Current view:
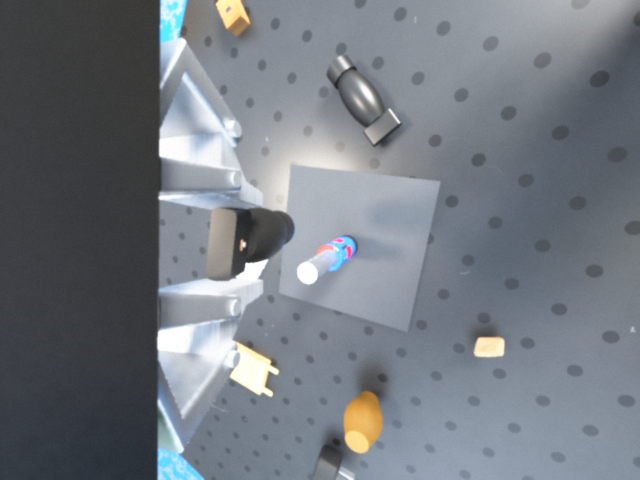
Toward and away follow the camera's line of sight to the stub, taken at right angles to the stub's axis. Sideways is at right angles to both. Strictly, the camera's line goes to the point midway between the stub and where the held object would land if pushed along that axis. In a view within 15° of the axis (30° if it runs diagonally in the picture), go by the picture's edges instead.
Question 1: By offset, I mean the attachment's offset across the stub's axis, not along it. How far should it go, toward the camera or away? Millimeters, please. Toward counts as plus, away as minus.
+2.2 mm
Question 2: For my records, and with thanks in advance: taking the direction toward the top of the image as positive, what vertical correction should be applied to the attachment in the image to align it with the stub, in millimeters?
-33.3 mm
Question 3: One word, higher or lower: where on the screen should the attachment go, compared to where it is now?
lower
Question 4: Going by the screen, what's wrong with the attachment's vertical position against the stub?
It's high
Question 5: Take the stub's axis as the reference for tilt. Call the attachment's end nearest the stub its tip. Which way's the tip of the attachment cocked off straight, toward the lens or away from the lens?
Away
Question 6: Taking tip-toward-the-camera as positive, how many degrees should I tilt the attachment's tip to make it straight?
14 degrees
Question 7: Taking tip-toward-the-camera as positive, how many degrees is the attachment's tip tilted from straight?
-14 degrees
